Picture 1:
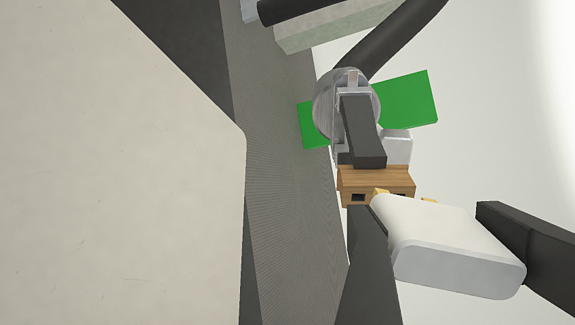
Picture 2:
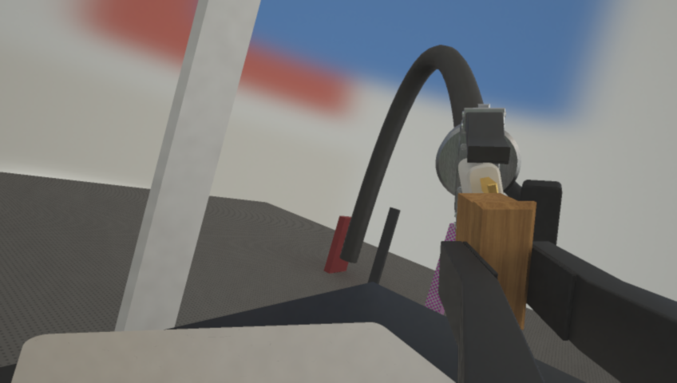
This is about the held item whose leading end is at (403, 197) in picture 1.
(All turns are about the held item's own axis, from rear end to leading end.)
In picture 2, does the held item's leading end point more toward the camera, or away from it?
toward
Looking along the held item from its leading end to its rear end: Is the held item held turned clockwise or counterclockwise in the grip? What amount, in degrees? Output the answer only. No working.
counterclockwise, 13°
